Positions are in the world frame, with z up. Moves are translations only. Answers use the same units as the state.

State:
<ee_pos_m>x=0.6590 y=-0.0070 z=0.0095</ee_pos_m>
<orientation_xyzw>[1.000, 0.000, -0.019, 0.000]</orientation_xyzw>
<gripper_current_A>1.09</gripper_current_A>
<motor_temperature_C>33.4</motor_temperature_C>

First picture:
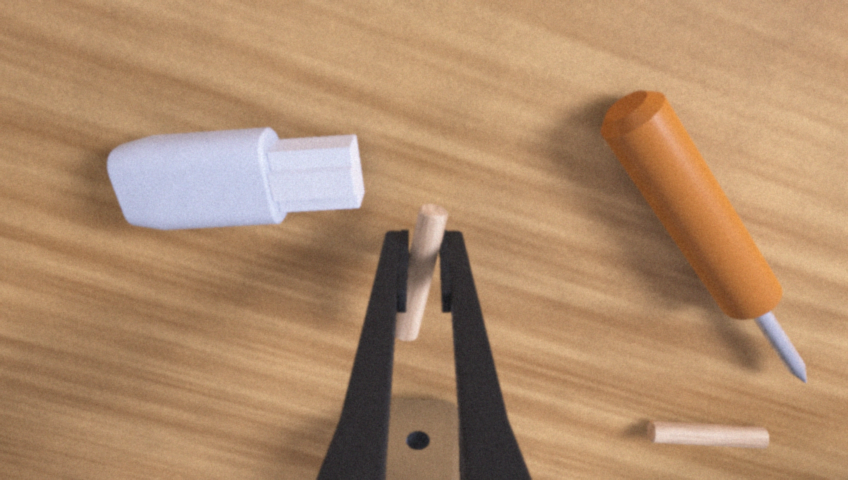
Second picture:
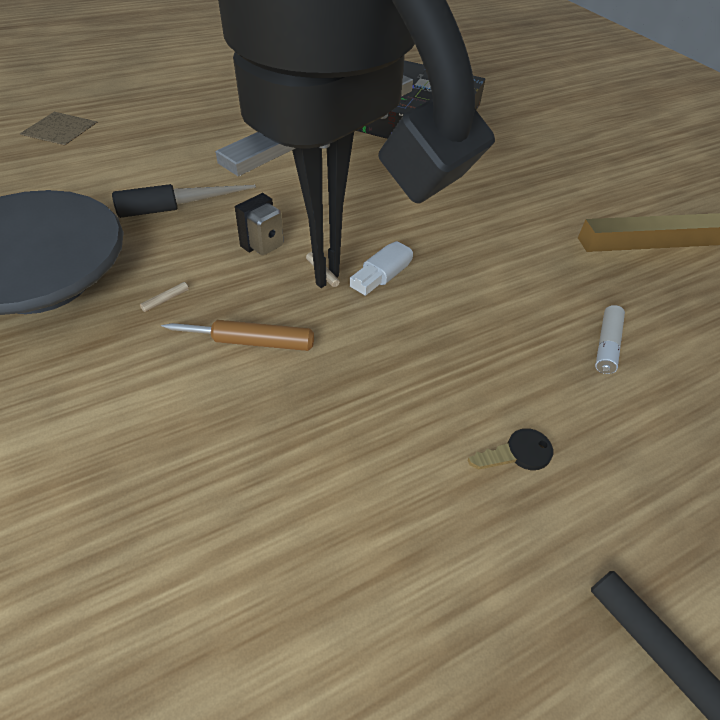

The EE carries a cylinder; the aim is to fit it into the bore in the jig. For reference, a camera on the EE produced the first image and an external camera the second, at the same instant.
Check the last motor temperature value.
33.4 C
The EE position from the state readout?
x=0.6590 y=-0.0070 z=0.0095
